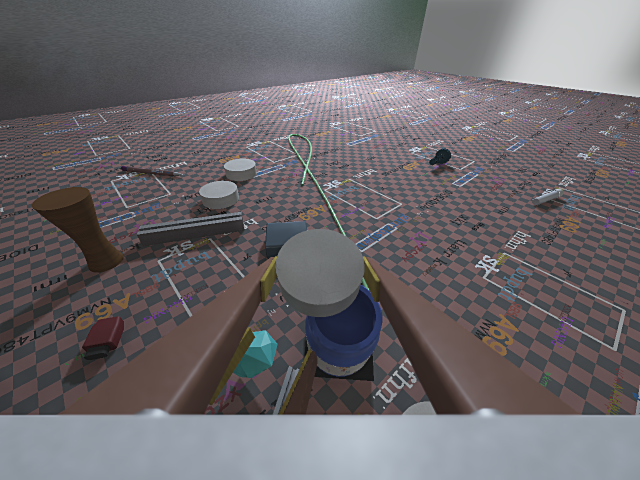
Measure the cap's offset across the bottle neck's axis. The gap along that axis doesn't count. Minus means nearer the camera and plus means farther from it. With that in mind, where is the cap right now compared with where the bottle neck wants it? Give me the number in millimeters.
+17.4 mm

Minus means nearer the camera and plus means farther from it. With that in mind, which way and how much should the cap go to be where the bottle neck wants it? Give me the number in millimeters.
-17.4 mm

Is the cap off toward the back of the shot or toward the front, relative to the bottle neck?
Toward the back

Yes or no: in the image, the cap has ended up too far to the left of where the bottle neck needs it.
Yes
